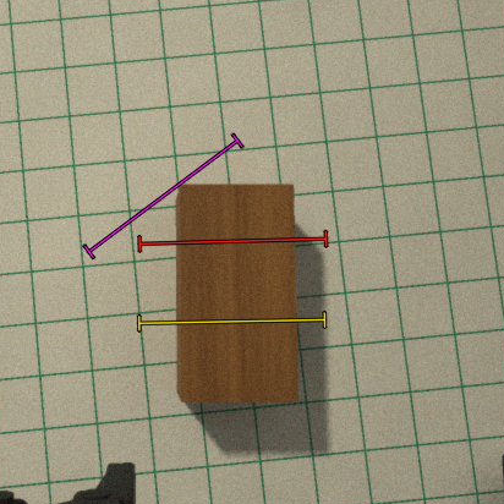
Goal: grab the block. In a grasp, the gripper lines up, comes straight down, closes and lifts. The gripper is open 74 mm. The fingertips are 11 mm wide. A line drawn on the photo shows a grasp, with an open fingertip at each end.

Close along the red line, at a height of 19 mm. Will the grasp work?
Yes
